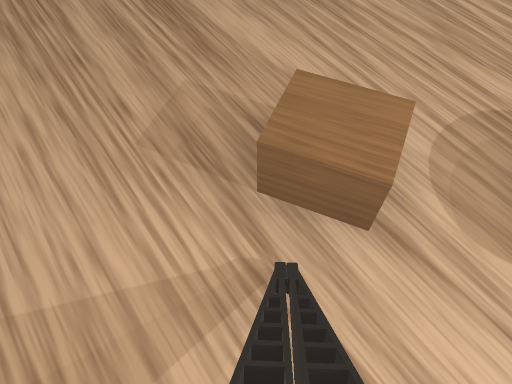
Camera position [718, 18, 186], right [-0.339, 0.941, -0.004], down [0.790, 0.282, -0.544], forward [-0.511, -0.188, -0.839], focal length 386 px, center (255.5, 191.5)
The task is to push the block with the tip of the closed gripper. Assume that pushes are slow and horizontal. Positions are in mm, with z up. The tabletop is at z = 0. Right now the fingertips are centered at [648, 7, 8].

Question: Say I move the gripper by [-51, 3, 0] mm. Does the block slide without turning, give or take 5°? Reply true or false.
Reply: true

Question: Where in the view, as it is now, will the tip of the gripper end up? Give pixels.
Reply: [319, 188]

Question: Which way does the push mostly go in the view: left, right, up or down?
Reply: up

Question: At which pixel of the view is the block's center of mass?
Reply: [332, 148]

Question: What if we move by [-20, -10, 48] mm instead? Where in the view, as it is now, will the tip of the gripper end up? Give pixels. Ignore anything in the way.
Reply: [283, 174]

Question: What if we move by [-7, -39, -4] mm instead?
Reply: [217, 237]
